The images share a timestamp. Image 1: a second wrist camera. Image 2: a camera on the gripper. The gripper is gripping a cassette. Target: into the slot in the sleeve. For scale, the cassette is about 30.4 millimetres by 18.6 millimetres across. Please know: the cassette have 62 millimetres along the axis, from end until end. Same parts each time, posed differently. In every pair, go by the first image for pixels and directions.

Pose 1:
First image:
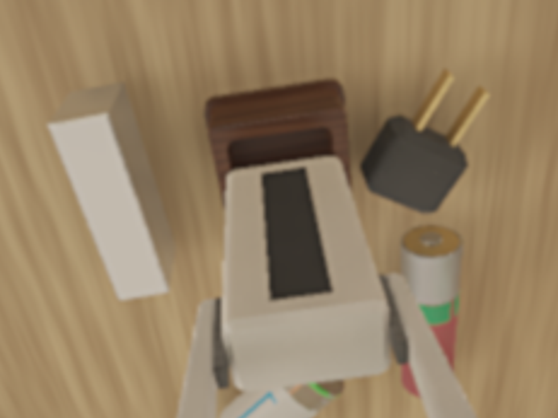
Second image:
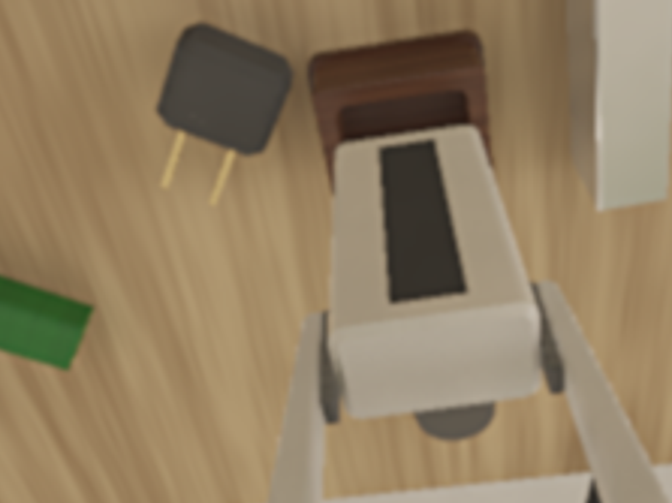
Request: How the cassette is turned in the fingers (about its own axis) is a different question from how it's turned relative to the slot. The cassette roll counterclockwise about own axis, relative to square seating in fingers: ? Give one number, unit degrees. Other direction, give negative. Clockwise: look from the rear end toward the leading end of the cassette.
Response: 0
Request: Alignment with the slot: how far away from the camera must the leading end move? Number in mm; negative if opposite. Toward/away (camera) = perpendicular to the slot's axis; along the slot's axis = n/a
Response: 0.0
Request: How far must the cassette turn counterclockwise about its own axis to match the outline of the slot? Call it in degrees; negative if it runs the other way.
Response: 0
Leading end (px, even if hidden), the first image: [286, 192]

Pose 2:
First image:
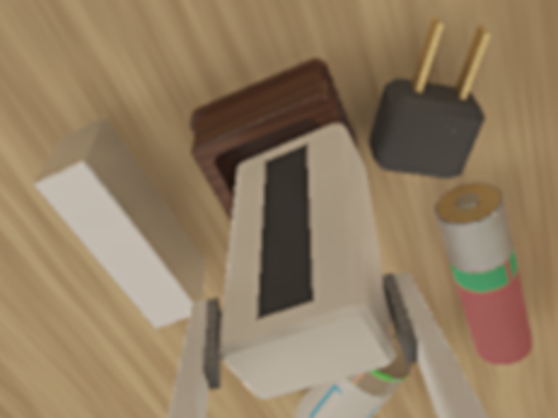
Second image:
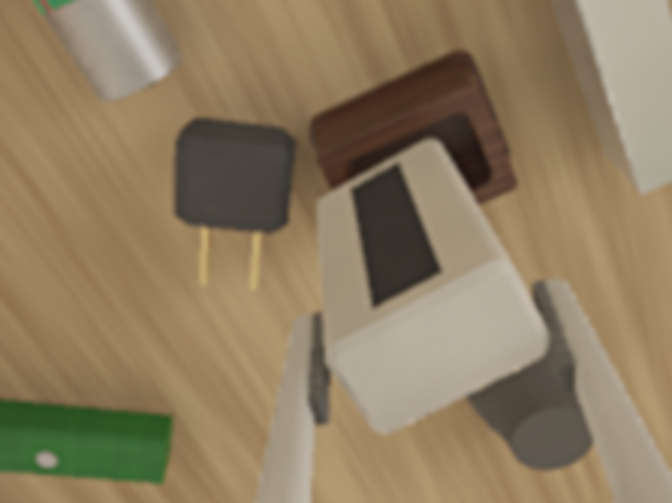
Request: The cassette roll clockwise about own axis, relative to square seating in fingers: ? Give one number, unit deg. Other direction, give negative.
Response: -20
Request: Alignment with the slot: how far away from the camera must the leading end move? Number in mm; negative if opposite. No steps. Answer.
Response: +2.8
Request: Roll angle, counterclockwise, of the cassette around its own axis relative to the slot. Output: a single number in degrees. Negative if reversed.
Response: +4
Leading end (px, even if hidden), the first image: [301, 168]

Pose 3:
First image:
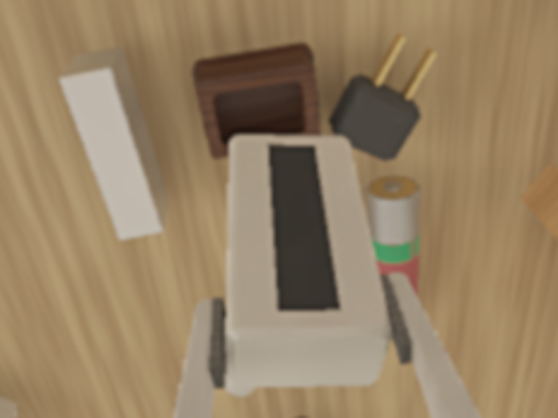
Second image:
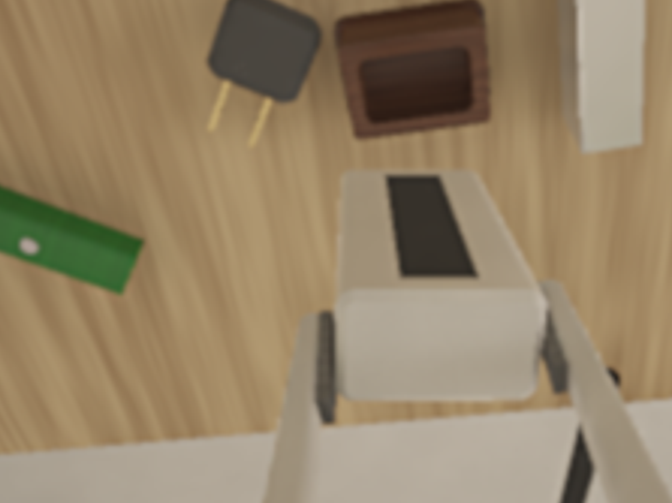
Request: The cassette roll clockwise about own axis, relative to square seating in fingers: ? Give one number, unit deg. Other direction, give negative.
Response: +10
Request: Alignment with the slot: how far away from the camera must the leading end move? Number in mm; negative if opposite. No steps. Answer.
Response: +5.9
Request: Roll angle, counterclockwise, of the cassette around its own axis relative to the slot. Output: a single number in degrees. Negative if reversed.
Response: -10
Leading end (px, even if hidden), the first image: [287, 163]
